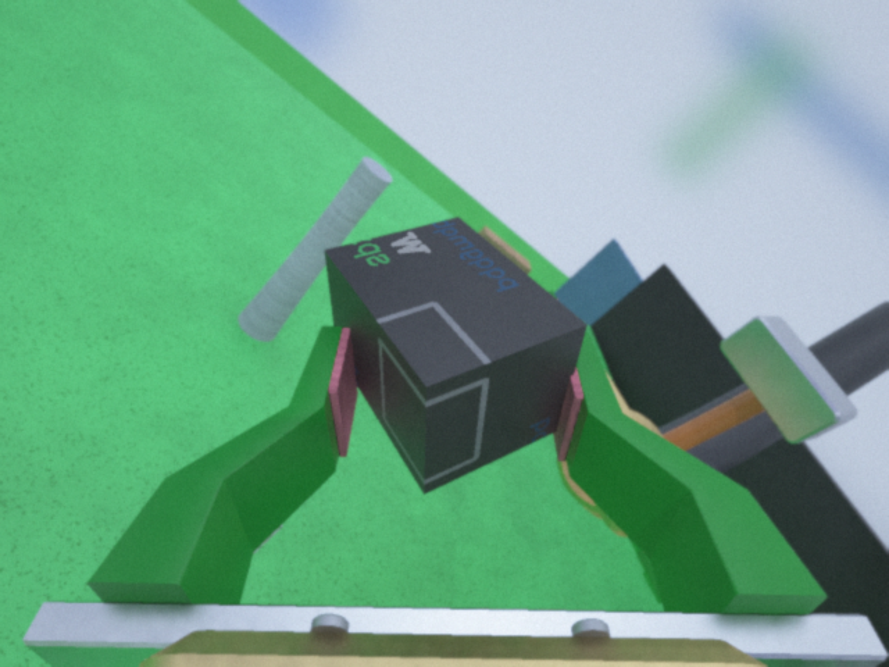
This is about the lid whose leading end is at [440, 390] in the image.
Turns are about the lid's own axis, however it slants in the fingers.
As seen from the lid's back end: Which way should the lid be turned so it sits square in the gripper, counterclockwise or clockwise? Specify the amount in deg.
clockwise, 30°
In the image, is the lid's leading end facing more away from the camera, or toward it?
away
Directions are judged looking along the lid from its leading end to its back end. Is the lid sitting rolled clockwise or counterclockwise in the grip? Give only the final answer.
clockwise
